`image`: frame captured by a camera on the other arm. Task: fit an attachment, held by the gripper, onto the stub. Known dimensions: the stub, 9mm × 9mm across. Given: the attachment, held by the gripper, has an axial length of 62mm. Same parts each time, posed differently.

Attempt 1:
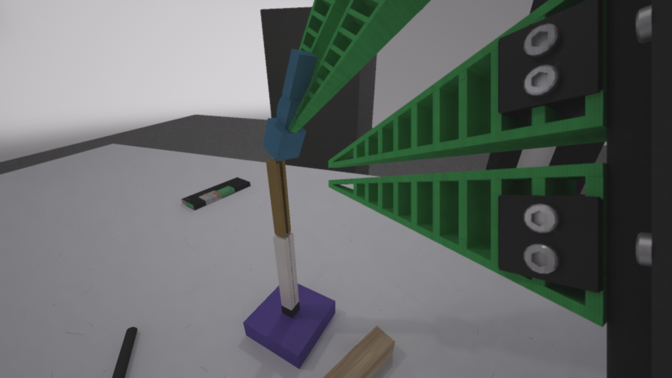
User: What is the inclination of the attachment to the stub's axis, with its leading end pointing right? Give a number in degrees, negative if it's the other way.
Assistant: -16
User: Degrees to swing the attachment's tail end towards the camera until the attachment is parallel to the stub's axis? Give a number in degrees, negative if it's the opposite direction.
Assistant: -15
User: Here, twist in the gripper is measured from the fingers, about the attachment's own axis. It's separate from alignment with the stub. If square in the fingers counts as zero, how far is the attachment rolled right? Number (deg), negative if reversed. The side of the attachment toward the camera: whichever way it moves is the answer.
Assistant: 11
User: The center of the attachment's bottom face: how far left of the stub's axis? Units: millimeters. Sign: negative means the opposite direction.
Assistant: -4

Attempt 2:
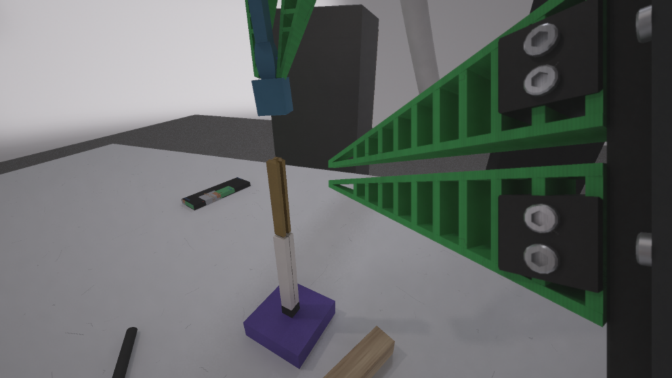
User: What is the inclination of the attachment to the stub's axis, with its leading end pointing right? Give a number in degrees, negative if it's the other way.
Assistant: 4
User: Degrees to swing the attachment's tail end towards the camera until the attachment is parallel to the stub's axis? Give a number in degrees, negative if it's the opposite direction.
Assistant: 3
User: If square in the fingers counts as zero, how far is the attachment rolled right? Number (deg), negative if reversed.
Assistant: 25
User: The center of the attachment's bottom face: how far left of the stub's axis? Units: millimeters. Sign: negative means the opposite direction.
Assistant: -3

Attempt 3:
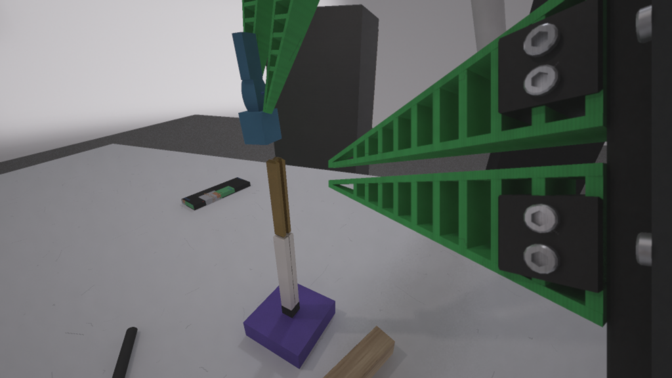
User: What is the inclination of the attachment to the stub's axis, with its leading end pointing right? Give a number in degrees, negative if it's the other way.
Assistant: 3
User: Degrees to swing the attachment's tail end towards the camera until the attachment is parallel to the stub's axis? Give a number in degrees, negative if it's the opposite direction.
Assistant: 3
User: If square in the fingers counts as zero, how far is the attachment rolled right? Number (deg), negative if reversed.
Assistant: 23
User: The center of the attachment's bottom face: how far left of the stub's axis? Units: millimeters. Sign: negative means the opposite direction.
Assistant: 6

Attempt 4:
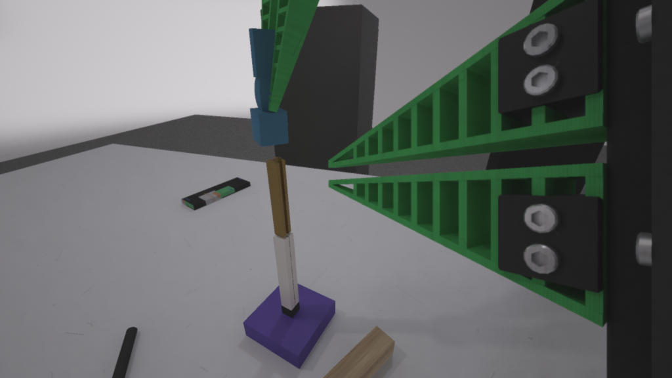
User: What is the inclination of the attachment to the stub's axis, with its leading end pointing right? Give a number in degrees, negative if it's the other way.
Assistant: -2
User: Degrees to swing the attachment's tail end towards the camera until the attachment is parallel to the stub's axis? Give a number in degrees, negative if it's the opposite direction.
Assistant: -2
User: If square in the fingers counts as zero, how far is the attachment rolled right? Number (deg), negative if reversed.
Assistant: 0
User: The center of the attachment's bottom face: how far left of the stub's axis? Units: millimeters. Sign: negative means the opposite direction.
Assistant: 2

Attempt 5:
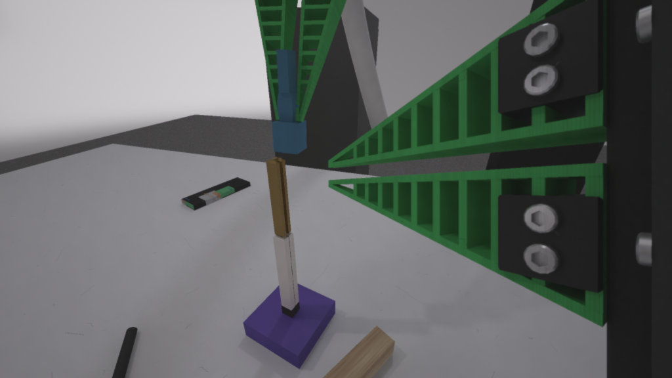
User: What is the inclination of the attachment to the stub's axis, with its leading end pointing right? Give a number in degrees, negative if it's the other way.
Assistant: -2
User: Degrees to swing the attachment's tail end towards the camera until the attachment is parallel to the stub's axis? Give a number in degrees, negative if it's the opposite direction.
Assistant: 3
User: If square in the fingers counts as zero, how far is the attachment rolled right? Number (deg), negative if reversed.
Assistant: 0
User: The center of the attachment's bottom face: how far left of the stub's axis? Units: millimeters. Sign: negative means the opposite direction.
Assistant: -11

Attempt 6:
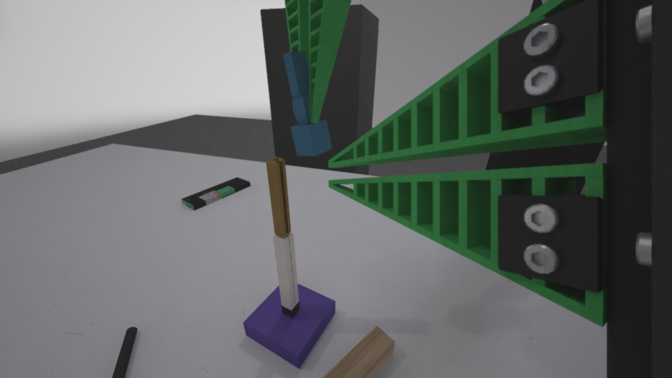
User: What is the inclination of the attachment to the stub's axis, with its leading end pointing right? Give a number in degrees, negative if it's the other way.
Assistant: 9
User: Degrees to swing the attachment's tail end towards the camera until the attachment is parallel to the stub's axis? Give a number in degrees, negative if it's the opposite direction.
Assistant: 7
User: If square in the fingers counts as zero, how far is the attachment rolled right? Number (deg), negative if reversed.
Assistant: 19
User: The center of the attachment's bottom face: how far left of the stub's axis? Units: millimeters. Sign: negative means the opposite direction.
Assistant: -27

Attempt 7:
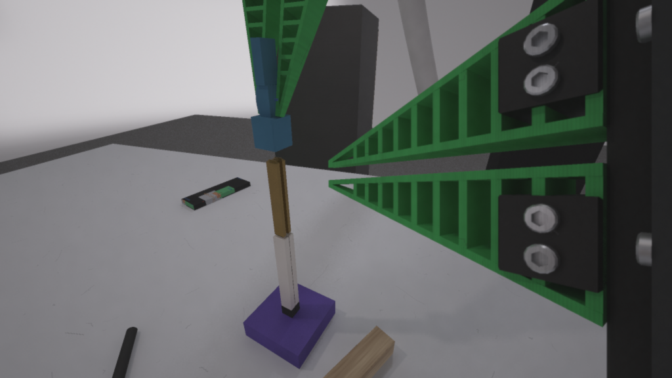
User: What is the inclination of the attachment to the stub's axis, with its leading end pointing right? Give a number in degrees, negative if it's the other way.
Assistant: 0
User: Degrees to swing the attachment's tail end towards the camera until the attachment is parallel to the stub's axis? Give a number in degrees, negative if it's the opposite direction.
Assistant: 0
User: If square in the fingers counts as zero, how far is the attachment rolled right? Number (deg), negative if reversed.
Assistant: 0
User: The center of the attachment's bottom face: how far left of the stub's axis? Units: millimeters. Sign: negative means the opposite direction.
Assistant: 0

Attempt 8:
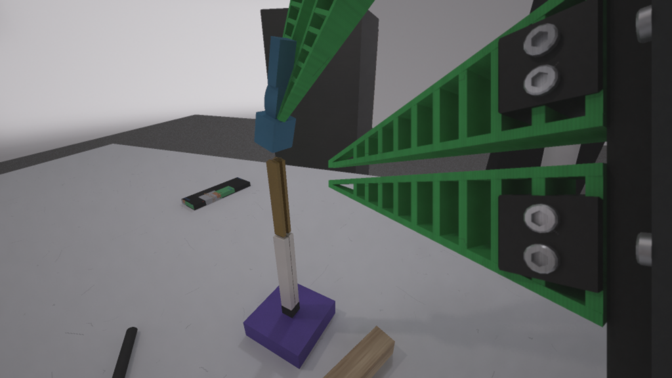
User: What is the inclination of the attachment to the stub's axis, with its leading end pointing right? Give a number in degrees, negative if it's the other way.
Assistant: -10
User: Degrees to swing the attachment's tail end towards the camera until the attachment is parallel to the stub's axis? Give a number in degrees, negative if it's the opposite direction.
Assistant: -10
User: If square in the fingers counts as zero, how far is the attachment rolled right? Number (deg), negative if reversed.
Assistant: 23
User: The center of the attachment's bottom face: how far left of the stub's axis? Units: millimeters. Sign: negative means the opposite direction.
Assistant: 0
